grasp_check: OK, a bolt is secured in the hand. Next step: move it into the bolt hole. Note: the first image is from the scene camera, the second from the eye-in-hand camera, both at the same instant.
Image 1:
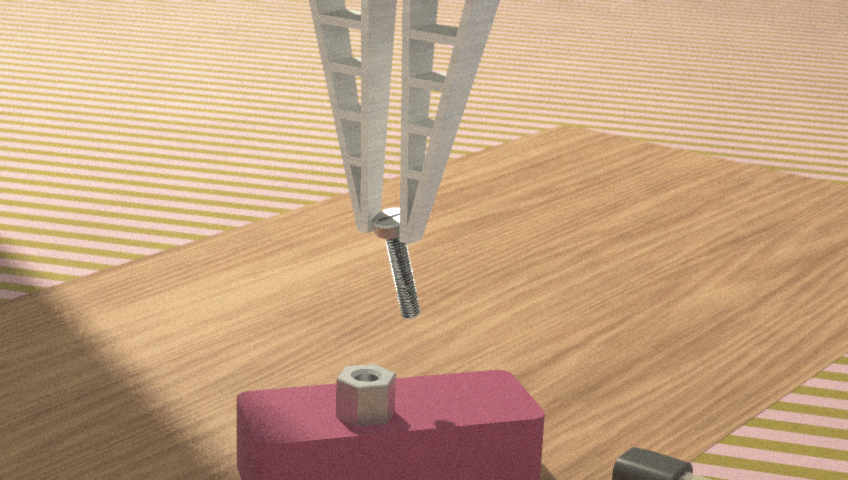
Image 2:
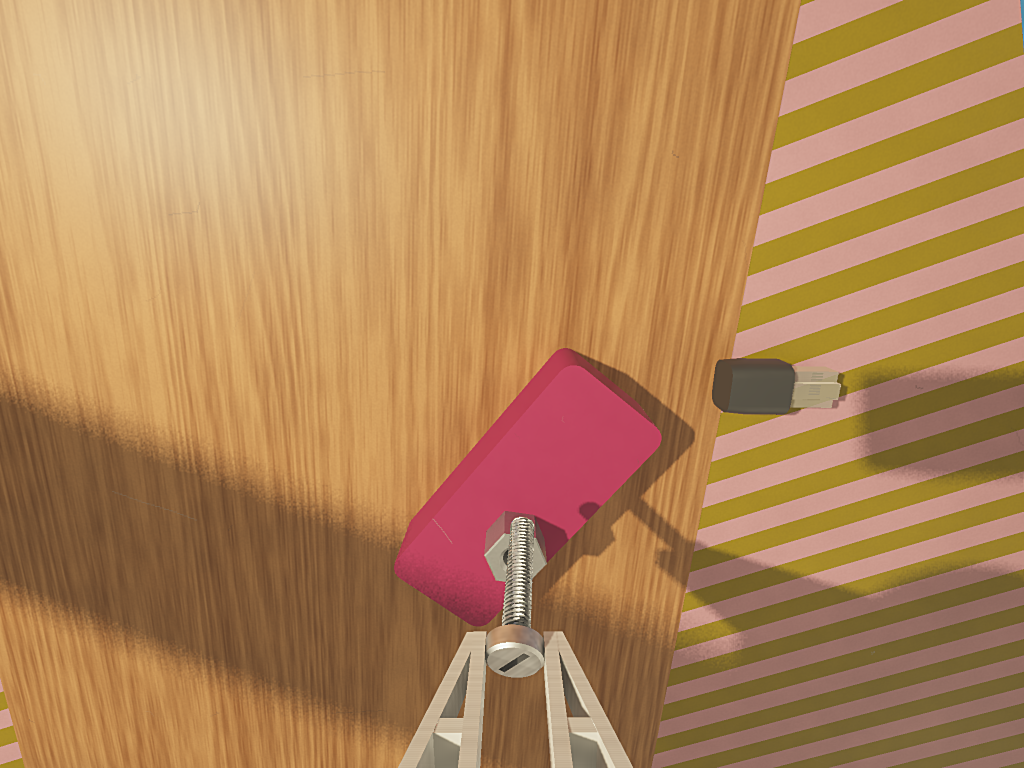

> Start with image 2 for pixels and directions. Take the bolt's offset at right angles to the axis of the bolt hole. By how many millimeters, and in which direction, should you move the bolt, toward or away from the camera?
19.9 mm away from the camera

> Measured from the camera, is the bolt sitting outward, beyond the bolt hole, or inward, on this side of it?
Inward

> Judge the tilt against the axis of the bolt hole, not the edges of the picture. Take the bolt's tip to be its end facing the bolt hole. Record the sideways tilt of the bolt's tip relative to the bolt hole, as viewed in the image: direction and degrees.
Right, 4°

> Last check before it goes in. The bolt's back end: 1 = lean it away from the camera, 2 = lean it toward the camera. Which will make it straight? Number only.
2

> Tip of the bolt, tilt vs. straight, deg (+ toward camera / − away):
16°

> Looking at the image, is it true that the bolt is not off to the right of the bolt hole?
No

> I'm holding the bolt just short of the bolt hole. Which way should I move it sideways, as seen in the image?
Left.

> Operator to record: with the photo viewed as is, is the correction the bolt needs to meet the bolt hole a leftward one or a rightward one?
Leftward
